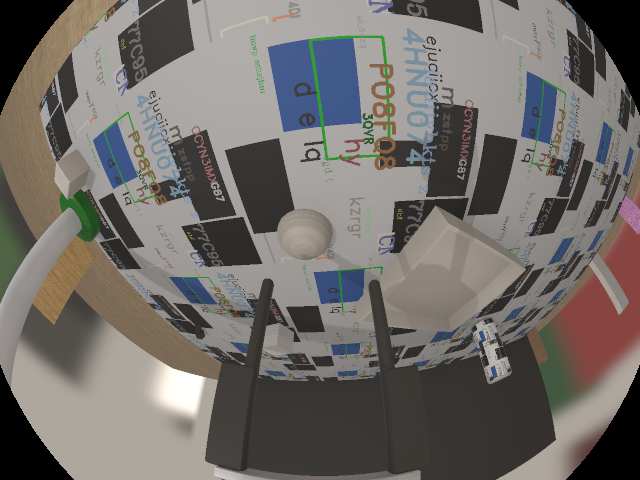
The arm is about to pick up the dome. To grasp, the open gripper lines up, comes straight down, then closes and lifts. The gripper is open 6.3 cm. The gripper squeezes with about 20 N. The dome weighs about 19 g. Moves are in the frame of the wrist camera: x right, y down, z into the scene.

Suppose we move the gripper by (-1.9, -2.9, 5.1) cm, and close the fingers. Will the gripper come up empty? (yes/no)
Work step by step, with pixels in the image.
Open fingertips: (265, 239) and (335, 240)
Their height above the table: 0.7 cm
Way in: clear.
The fingers overlap it by 1.8 cm from their tips.
Width at the pads: 4.7 cm
Once gripped, the pads press on it about 25° from head-on.
Weight: about 19 g
Center of mass: (304, 238), 0.3 cm horizontally from the middle of where it's gripped
The pads can hold that.
Answer: no

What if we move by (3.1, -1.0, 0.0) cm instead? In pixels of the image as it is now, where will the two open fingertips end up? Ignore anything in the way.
(320, 267) and (411, 267)

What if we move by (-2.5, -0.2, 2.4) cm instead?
(250, 272) and (330, 275)

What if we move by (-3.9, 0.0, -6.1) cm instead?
(166, 302) and (301, 317)
